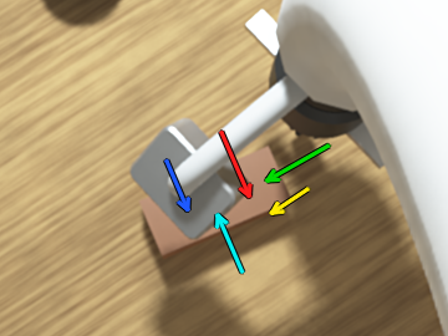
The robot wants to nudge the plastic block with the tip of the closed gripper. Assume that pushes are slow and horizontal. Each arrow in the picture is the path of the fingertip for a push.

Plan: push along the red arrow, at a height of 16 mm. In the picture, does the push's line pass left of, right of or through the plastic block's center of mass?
Right of it

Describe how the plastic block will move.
It slides, and turns clockwise by about 30° (seen from above).
